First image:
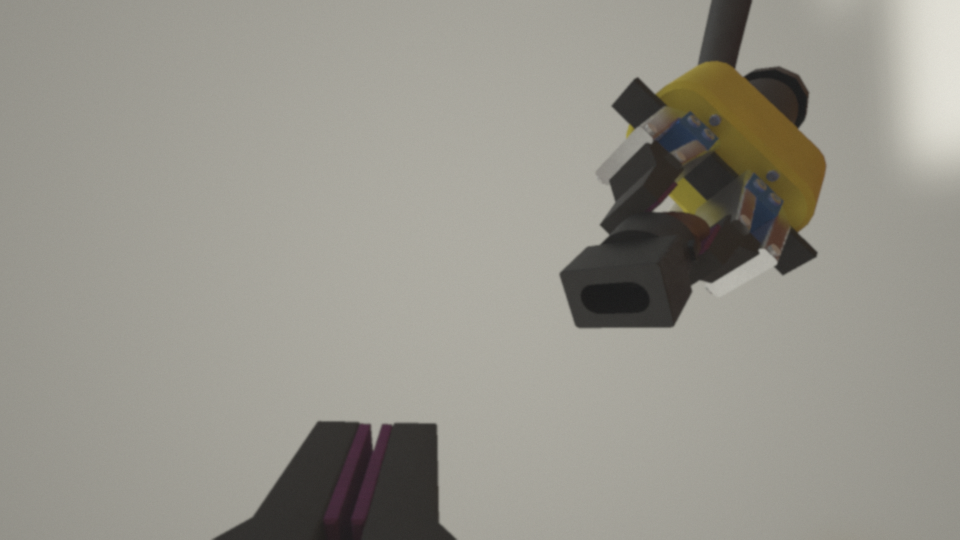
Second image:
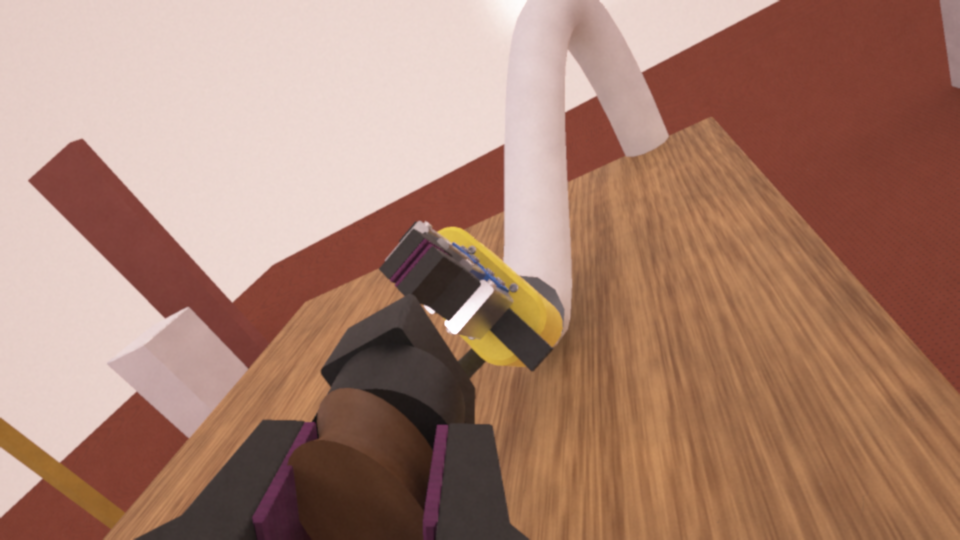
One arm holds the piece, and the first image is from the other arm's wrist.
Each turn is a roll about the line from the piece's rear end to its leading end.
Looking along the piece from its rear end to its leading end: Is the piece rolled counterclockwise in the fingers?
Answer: yes
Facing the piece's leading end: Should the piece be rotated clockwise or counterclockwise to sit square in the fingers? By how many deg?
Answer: 31° counterclockwise
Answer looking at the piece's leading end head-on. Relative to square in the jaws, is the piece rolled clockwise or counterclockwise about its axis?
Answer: clockwise
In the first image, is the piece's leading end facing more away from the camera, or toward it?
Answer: toward
